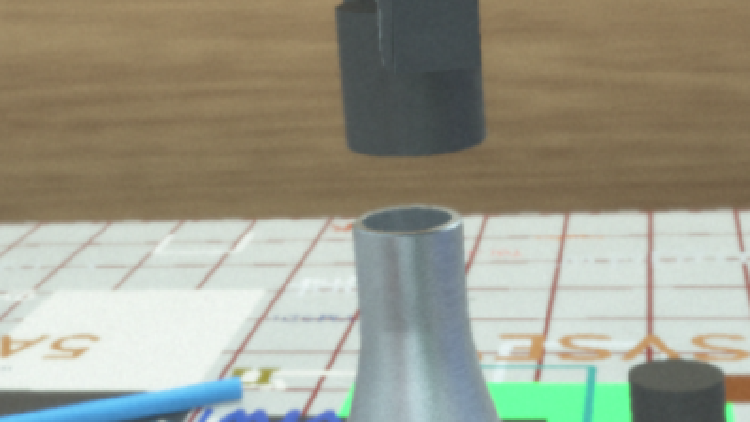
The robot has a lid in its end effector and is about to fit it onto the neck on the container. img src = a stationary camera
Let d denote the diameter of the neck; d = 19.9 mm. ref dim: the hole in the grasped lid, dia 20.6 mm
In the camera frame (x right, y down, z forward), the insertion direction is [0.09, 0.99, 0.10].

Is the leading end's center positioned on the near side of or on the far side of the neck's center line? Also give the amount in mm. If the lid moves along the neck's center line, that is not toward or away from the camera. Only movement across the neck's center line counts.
near side, 10.9 mm

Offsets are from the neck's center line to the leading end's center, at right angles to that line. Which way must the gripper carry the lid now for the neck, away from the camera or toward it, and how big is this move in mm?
Away from the camera, 10.9 mm.

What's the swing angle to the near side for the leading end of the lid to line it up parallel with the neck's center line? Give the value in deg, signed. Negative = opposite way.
0.0

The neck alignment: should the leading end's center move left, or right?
left

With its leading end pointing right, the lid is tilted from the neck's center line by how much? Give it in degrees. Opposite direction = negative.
0.0
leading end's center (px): [416, 141]
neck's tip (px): [406, 219]
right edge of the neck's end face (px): [462, 216]
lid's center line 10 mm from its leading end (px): [411, 84]
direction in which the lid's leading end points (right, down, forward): [0.09, 0.99, 0.10]
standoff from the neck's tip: 16.5 mm
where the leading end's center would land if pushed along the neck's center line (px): [423, 234]
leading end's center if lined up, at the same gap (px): [400, 129]
